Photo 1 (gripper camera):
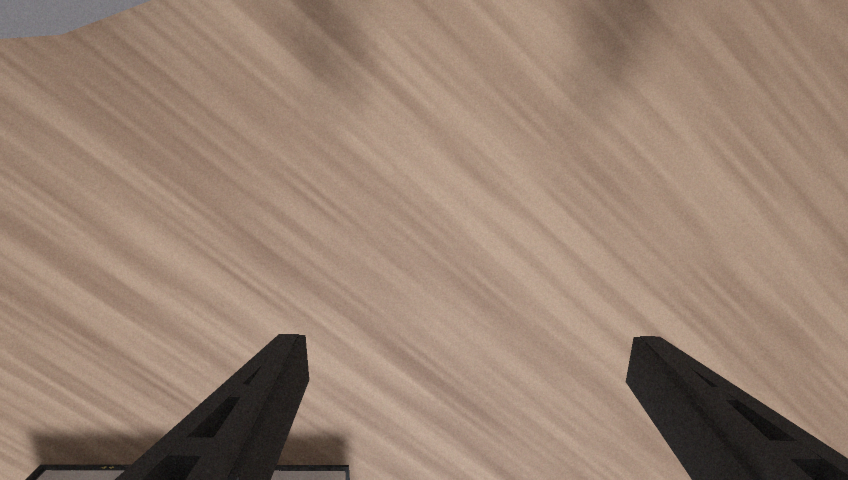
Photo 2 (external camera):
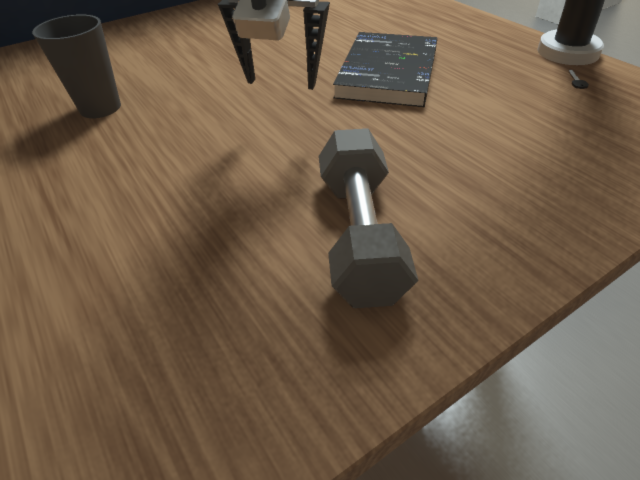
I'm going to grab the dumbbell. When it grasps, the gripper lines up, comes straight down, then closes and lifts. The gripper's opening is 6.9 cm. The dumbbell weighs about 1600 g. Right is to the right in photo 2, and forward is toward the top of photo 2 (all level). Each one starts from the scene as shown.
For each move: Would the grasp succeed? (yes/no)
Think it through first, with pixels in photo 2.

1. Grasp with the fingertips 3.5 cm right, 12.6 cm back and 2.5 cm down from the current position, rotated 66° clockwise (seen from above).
Open fingertips: [306, 145] and [315, 185]
Their height above the table: 3.7 cm
Way in: clear.
Between the pads: nothing. They close 0.7 cm to the side of it.
Answer: no

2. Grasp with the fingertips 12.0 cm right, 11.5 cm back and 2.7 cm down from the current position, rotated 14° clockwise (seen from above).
Open fingertips: [361, 149] and [423, 166]
Their height above the table: 3.5 cm
Way in: a finger hits the dumbbell at [359, 130].
Answer: no
